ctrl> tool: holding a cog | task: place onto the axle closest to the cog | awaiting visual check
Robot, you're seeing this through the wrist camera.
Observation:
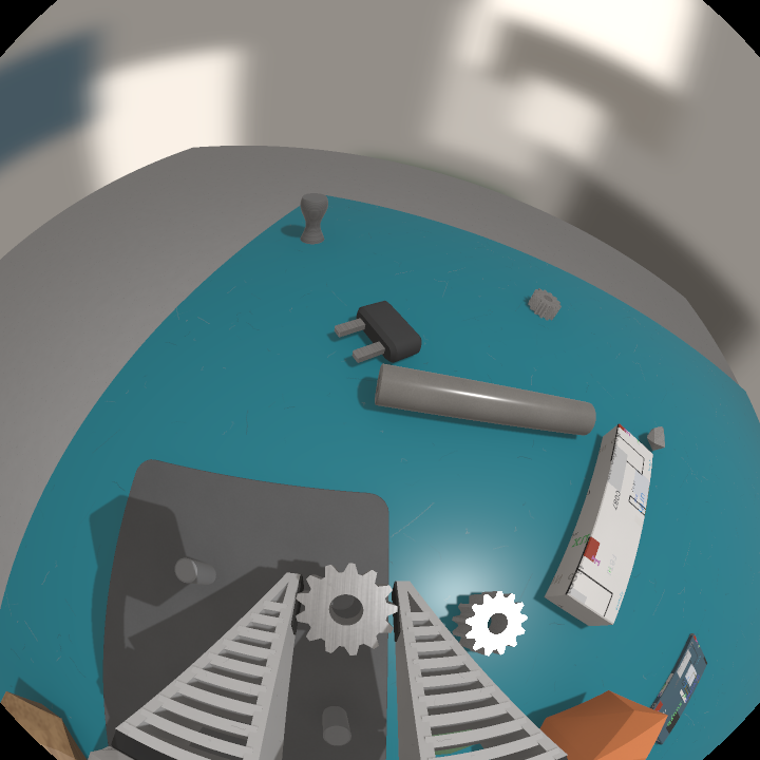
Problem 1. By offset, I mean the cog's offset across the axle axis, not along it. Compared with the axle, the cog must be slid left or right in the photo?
Left

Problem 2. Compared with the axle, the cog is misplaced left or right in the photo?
Right

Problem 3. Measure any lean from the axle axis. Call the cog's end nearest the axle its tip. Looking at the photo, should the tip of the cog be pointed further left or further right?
It should be pointed further left.

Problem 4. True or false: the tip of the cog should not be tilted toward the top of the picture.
True

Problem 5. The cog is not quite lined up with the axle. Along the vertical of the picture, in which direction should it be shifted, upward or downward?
Upward

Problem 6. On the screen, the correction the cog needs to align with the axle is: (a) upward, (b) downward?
(a) upward

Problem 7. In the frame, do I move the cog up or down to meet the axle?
up
